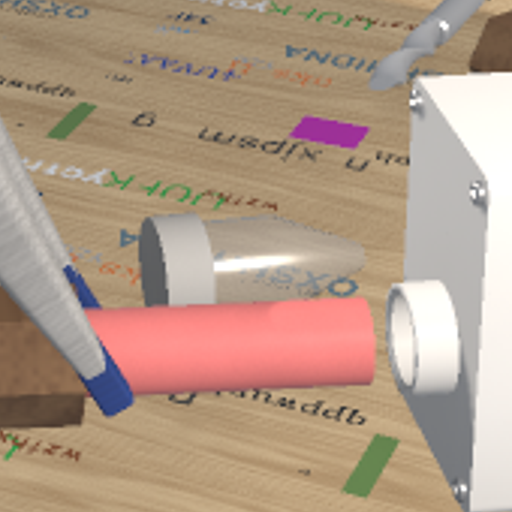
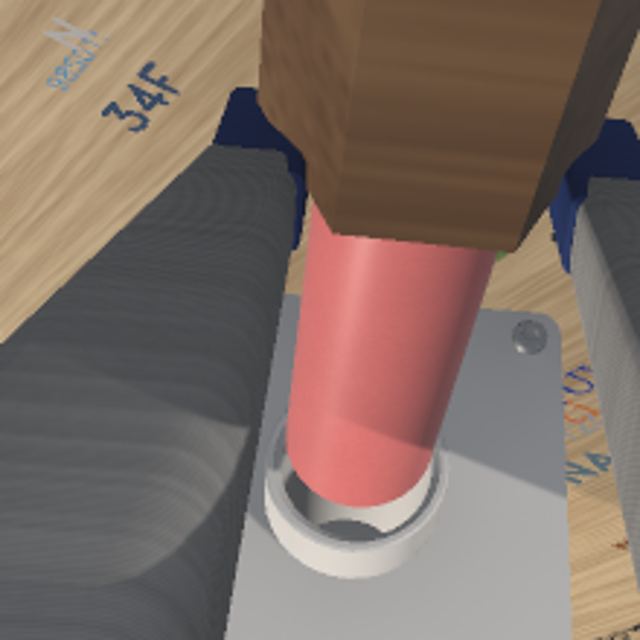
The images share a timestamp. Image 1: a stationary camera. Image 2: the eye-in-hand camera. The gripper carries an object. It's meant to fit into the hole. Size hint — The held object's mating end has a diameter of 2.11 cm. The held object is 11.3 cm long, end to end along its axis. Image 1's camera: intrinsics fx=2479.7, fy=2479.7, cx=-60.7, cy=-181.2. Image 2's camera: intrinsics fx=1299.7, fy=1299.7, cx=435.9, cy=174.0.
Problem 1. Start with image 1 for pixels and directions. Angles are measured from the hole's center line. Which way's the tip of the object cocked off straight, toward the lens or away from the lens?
Toward

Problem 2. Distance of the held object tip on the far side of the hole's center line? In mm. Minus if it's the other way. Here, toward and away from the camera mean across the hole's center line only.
-0.2

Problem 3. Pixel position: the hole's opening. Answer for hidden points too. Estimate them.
[400, 339]

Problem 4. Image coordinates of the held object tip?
[365, 341]

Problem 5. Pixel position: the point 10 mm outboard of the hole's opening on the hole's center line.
[360, 342]

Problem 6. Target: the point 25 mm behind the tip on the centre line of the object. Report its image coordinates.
[264, 345]

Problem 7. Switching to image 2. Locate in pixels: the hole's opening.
[357, 461]

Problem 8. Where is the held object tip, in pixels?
[360, 437]

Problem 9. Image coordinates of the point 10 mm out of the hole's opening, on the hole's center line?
[360, 430]

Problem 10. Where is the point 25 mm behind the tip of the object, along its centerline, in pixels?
[379, 350]

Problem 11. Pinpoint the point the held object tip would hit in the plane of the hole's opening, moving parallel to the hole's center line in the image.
[357, 463]

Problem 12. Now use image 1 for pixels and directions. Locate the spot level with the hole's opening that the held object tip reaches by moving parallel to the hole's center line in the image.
[400, 338]
